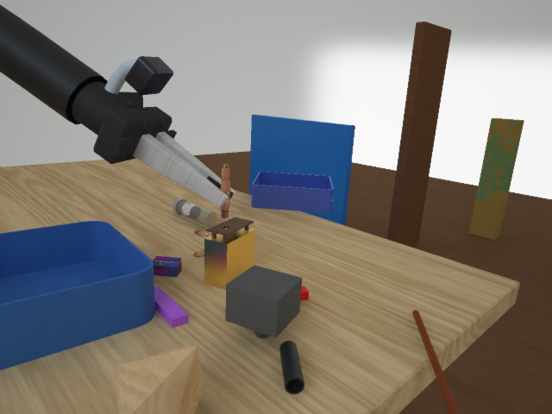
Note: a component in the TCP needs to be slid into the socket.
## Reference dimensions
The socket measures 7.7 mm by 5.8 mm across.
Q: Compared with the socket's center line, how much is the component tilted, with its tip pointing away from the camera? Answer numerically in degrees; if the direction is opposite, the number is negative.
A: -1

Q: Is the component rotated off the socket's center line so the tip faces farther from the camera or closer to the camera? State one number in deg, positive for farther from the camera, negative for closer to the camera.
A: -1

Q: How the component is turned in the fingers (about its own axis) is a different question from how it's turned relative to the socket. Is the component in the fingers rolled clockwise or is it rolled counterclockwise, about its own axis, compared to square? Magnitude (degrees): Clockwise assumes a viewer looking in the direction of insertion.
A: Unclear from this view: somewhere between 30 degrees clockwise and 38 degrees counterclockwise. A closer look or another angle would help.

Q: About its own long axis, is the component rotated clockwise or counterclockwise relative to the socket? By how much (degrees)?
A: Can't tell exactly from this view: somewhere between 8 degrees clockwise and 59 degrees counterclockwise. I'd look again from closer, or from another side.

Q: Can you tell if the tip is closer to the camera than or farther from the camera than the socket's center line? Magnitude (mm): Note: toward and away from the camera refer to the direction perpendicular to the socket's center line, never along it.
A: Hard to tell from this view: probably between 3.0 mm closer and 11.0 mm farther. I'd look again from closer, or from another side.

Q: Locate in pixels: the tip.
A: (224, 217)

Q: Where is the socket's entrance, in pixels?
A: (226, 227)

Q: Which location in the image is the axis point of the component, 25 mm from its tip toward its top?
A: (225, 194)

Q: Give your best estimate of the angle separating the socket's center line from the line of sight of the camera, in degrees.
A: 71

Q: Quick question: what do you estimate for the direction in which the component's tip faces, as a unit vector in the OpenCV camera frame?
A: [-0.05, 0.97, 0.25]

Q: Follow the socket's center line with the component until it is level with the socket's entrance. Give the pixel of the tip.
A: (224, 226)

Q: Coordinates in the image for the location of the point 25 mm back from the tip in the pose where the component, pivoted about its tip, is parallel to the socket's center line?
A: (225, 194)

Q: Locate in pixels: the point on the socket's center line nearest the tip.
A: (226, 218)
